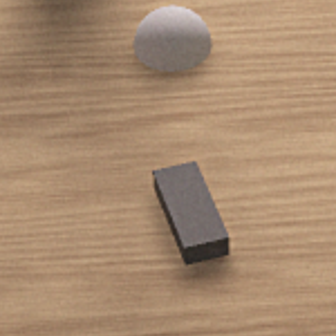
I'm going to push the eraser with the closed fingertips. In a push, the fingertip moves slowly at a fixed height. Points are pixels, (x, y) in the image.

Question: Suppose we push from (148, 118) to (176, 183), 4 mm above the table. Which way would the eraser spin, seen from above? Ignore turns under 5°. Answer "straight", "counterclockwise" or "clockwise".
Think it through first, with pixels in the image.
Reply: In the image, it goes mostly down.
The center of mass is at (190, 212).
The push's line passes through the center of mass.
Pushing down, through the center of mass, slides it with almost no turn.
Answer: straight
